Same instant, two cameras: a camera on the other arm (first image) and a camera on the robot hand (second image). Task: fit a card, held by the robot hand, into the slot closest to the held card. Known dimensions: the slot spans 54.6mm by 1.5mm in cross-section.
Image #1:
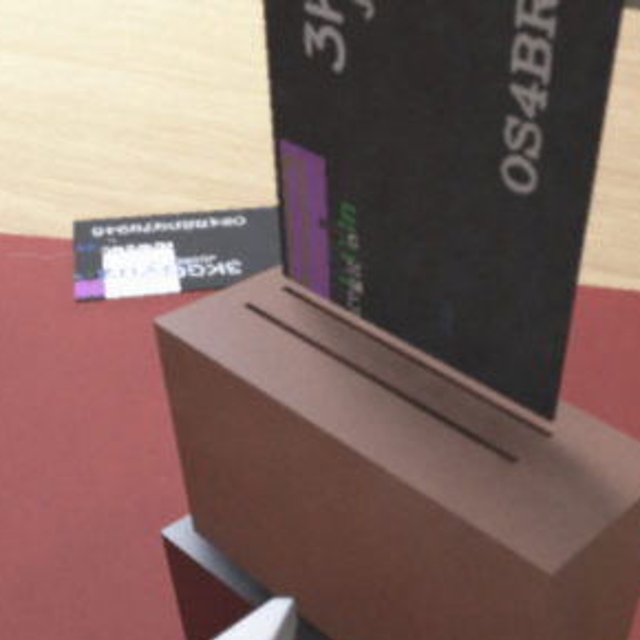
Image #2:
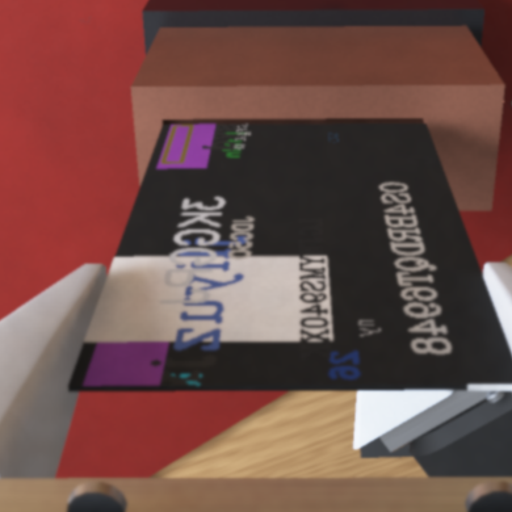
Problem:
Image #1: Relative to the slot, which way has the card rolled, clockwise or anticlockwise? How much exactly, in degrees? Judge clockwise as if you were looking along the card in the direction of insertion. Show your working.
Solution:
Across its tip, its midline runs from [290, 279] to [544, 418]
Matched to the slot, that would run from [290, 279] to [544, 418]
So it's rolled about 0°
=> 0 deg
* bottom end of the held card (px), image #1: [407, 343]
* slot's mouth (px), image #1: [405, 355]
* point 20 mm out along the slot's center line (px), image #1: [408, 229]
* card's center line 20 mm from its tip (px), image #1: [411, 213]
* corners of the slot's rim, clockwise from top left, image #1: [283, 290], [290, 287], [549, 431], [543, 436]
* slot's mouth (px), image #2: [293, 121]
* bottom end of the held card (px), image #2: [294, 125]
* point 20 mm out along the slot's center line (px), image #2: [293, 160]
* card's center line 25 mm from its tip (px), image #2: [294, 176]
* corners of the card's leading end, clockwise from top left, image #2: [169, 124], [419, 122], [419, 127], [169, 128]
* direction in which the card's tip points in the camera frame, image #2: [0.00, -0.43, 0.90]
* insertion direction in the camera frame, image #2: [0.00, -0.44, 0.90]
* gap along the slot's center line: 2.2 mm
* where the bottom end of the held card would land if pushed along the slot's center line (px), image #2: [294, 121]
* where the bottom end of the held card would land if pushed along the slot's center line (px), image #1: [406, 355]
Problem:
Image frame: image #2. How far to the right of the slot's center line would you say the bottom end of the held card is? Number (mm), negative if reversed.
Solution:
0.2
